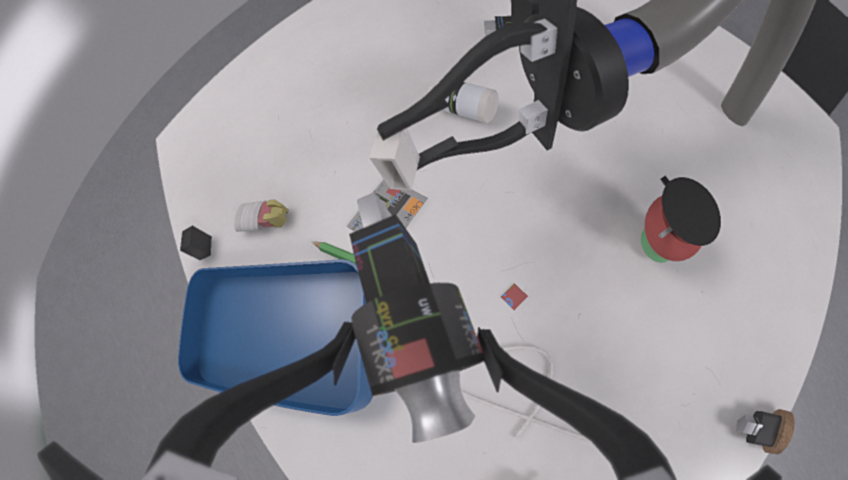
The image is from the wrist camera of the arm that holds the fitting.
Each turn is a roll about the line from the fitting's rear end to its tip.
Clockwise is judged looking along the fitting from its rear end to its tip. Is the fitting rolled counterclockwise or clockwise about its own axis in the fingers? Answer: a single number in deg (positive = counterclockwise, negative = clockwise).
18
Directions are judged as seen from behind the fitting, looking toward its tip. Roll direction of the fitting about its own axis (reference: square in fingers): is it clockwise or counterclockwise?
Counterclockwise
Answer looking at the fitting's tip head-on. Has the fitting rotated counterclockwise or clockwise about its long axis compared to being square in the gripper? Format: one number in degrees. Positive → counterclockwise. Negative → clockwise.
-18
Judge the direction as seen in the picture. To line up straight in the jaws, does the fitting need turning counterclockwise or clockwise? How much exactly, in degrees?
Clockwise, 18 deg
